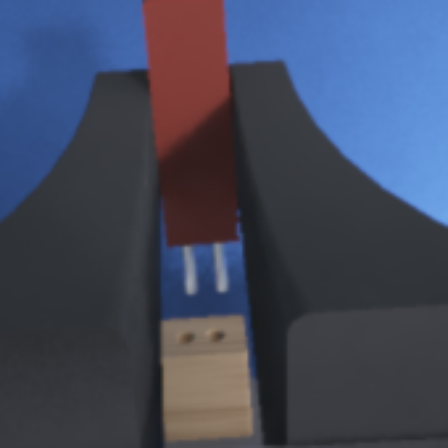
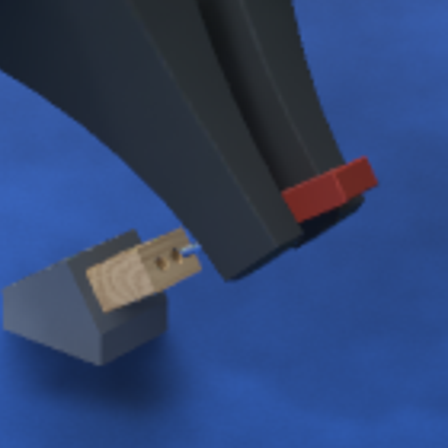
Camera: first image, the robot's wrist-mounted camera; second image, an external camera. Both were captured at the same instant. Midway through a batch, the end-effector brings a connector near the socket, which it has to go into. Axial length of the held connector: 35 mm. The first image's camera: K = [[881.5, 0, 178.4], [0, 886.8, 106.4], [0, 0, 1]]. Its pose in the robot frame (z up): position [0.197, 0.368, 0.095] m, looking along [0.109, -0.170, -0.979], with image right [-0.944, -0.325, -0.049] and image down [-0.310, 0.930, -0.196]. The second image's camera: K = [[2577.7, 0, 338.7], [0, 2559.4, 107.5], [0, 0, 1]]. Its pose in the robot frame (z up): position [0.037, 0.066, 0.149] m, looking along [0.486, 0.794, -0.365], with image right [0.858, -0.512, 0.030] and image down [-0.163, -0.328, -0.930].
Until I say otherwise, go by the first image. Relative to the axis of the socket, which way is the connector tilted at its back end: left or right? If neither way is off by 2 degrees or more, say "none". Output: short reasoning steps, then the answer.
Tip at [206, 289]
30 mm back along its center line: [186, 38]
If it were straight, that would be at [185, 38]
The difference has a component of 0.4 px right
At about 9.81 px/mm, that's 0.4 / 9.81 = 0.0 mm
Its back end leans asin(0.0 / 30) = 0° that way
Answer: none
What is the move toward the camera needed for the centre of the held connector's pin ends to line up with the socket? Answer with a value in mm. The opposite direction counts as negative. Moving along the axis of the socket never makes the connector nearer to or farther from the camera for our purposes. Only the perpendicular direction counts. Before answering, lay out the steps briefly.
The first image: tip at [206, 289], socket at [199, 336]
The second image: tip at [192, 249], socket at [169, 259]
Let g be the gap along the axis, d the offset away from the first image's camera, and s the offset to the right in the first image
s ≈ 1.3 mm
In the first image it looks 5.1 mm out along the axis: 0.81 g + 0.59 d = 5.1
In the second image it looks -0.1 mm across the axis (down is positive): 1.0 d + 0.08 s = -0.1
Solving: g = 6.4 mm, d = -0.2 mm
Answer: -0.2
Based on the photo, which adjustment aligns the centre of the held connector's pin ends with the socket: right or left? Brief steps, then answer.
Tip at [206, 289], socket at [199, 336]
Gap along the axis ≈ 6.5 mm
Pushed straight in, it lands at [210, 336]
Its miss has a component of 10.7 px right
Scale that way ≈ 8.52 px/mm
Offset = 10.7 / 8.52 = 1.3 mm
Answer: Left
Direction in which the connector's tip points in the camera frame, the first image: [0.08, 0.92, 0.38]
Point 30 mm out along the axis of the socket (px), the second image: [308, 202]
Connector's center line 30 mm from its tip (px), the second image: [332, 188]
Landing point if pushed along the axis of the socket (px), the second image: [163, 260]
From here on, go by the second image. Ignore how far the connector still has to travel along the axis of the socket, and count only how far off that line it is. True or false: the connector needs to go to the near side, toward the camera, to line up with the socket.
False
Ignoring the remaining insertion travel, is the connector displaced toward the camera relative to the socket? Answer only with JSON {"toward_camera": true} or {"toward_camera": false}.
{"toward_camera": true}
